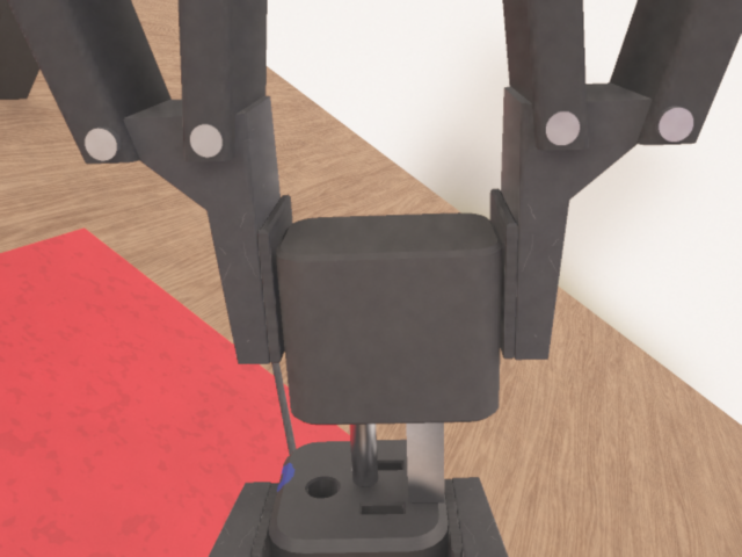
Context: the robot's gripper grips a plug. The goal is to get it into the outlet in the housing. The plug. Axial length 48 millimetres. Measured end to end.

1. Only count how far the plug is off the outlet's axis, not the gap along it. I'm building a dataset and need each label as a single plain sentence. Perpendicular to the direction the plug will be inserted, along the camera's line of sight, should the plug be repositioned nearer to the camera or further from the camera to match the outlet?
It should be repositioned nearer to the camera.
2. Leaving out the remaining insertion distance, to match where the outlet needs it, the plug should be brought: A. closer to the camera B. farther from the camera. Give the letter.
A
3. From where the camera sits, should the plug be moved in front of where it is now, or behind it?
in front
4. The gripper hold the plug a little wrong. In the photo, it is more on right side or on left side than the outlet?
Right side
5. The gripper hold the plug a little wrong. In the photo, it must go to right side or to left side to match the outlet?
Left side
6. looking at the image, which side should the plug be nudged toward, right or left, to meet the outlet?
left
